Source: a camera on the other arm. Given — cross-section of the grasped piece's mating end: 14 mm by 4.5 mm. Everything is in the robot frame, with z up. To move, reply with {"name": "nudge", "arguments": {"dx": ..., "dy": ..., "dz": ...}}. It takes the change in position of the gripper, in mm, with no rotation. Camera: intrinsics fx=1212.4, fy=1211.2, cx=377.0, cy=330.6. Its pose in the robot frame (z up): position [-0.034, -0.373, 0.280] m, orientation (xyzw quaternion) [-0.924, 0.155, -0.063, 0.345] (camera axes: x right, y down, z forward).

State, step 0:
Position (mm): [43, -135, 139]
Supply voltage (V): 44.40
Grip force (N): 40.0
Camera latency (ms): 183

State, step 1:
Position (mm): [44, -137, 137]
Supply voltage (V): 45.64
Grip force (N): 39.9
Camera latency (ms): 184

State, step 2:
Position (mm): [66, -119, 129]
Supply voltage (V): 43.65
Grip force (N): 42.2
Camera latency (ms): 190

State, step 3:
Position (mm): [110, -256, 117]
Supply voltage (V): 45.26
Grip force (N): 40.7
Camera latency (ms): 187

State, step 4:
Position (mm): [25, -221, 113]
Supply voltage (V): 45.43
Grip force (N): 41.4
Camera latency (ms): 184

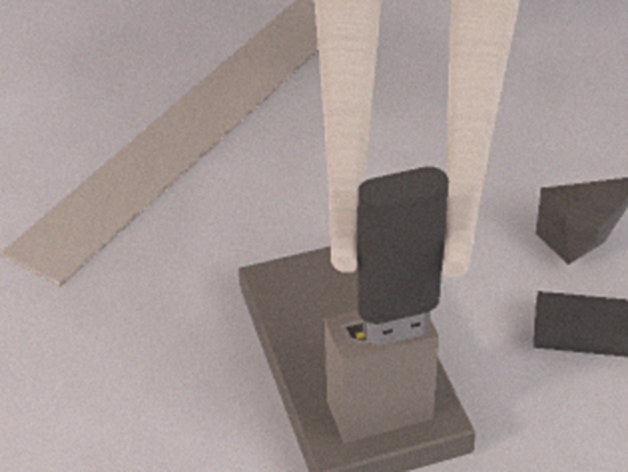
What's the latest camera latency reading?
184 ms
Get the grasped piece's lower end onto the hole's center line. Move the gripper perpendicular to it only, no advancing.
{"name": "nudge", "arguments": {"dx": -1, "dy": 7, "dz": 0}}
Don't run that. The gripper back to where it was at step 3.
{"name": "nudge", "arguments": {"dx": 85, "dy": -35, "dz": 4}}
